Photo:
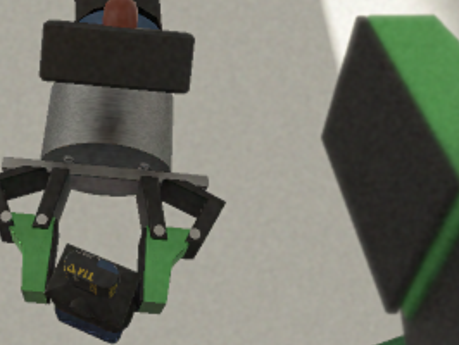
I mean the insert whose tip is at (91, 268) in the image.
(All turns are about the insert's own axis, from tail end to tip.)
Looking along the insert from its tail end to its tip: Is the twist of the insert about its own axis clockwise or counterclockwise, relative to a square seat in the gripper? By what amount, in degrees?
18° counterclockwise
